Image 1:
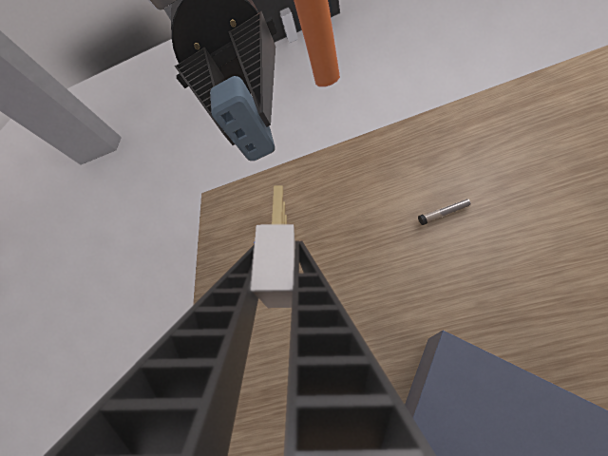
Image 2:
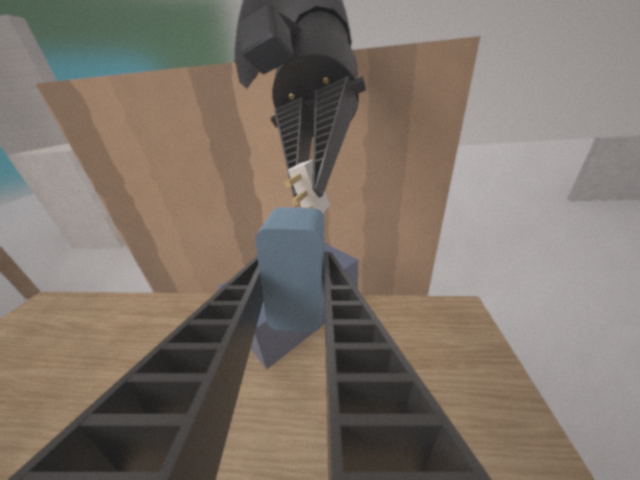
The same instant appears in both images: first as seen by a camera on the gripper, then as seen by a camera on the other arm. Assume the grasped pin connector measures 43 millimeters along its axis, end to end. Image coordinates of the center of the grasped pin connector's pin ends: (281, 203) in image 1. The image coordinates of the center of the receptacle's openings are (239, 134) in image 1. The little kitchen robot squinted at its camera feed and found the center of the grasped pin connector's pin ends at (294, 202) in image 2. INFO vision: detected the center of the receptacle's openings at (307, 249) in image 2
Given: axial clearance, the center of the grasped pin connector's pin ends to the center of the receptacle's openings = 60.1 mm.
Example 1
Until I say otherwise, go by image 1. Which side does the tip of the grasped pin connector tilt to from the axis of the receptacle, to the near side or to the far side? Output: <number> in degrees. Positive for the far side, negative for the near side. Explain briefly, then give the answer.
If it were straight, the grasped pin connector would be seen about 54° from end-on
It's seen about 58° from end-on
Its tail end leans 58 - 54 = 4° to the far side, so its tip points to the near side
So: -4
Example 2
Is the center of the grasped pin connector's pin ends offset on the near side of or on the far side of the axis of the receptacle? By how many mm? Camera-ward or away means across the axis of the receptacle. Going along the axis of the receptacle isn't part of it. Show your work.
Image 1: tip at (281, 203), receptacle at (239, 134)
Image 2: tip at (294, 202), receptacle at (307, 249)
Let g be the gap along the axis, d the offset away from image 1's camera, and s the offset to the right in image 1
s ≈ 14.0 mm
In image 1 it looks 30.6 mm out along the axis: 0.6 g + 0.8 d - 0.06 s = 30.6
In image 2 it looks 27.6 mm out along the axis: 0.5 g - 0.72 d - 0.47 s = 27.6
Solving: g = 60.1 mm, d = -5.8 mm
So: Near side, 5.8 mm
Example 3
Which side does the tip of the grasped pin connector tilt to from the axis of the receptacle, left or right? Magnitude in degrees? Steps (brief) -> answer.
Tip at (281, 203)
30 mm back along its center line: (278, 267)
If it were straight, that would be at (295, 263)
The difference has a component of 16.6 px left
At about 2.52 px/mm, that's 16.6 / 2.52 = 6.6 mm
Its tail end leans asin(6.6 / 30) = 13° that way, so its tip points right
So: Right, 13 degrees
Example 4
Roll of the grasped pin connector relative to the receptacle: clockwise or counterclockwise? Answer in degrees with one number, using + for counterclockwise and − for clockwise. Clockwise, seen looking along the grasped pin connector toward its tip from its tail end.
-19
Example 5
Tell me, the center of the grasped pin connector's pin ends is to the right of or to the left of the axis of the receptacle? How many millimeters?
Right, 14.0 mm
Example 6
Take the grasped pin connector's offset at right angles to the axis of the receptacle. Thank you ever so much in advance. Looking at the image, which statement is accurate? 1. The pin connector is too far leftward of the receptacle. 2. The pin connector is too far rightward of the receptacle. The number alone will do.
2
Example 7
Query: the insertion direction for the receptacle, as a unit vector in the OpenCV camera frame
[-0.24, -0.84, 0.49]
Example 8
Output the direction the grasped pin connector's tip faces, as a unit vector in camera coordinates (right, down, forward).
[-0.01, -0.89, 0.45]
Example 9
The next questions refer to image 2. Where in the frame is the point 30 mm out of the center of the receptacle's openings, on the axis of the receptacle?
(313, 221)
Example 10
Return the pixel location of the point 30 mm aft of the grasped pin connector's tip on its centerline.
(309, 189)
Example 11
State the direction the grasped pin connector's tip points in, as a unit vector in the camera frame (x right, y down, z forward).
[-0.29, 0.45, -0.84]
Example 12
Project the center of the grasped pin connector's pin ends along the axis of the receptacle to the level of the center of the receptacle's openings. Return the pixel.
(272, 247)
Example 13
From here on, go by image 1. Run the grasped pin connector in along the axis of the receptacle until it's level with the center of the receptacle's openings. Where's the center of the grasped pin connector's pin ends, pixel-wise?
(261, 122)
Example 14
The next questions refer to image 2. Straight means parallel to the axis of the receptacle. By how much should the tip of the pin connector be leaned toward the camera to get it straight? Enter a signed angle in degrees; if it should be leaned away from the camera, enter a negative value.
5°
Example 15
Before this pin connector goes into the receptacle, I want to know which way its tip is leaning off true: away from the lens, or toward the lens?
Away from the lens
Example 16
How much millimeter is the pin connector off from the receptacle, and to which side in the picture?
14.2 mm to the left
